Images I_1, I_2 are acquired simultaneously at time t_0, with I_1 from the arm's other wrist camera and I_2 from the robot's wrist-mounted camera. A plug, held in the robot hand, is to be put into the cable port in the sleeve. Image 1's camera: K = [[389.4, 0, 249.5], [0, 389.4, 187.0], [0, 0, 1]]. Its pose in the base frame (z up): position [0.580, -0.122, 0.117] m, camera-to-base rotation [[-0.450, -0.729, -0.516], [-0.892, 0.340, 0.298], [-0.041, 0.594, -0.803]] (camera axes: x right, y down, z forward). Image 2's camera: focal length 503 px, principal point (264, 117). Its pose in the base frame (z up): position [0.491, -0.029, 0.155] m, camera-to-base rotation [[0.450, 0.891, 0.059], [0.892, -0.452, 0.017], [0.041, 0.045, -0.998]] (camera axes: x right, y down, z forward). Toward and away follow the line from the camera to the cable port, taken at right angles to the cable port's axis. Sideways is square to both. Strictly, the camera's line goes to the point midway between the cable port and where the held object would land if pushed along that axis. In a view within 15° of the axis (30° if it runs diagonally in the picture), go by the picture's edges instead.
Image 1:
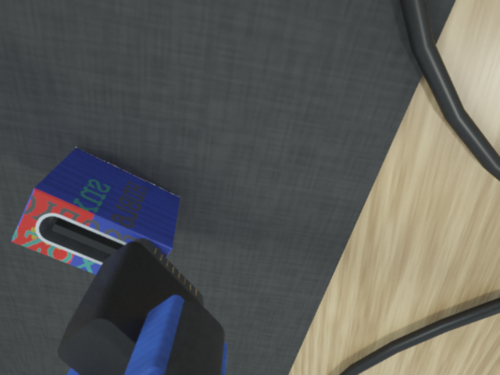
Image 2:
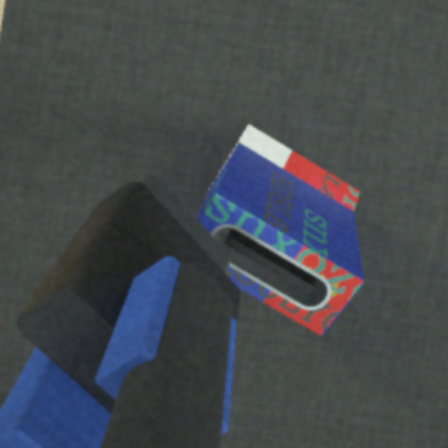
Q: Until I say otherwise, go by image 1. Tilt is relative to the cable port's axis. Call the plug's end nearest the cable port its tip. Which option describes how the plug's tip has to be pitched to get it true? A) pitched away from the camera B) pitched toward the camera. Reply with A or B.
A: B

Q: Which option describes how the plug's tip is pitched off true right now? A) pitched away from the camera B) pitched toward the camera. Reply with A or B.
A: A

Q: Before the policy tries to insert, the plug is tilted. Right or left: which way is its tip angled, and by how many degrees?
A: Right, 3 degrees

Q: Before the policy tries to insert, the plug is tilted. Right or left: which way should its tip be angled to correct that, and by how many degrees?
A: Left, 3 degrees

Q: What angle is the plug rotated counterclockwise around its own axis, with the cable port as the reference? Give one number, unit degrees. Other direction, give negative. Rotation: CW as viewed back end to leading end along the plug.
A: -22

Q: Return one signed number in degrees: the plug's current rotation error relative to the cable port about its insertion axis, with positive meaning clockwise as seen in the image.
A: 22

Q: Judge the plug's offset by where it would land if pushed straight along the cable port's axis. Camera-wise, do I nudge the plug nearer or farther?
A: nearer

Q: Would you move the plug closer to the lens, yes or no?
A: Yes
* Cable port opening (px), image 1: (93, 245)
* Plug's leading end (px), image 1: (166, 275)
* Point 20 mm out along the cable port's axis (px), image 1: (71, 289)
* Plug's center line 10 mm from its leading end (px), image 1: (162, 294)
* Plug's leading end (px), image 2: (182, 224)
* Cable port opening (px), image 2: (269, 267)
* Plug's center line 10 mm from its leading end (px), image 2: (171, 250)
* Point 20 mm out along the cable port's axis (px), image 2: (260, 324)
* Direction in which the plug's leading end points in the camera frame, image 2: [0.08, -0.36, 0.93]
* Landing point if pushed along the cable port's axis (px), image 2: (184, 221)
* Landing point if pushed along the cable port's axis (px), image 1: (167, 273)

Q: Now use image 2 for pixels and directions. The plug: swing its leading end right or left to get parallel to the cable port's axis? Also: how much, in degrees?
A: 3° right

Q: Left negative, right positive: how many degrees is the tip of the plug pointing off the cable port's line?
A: -3°
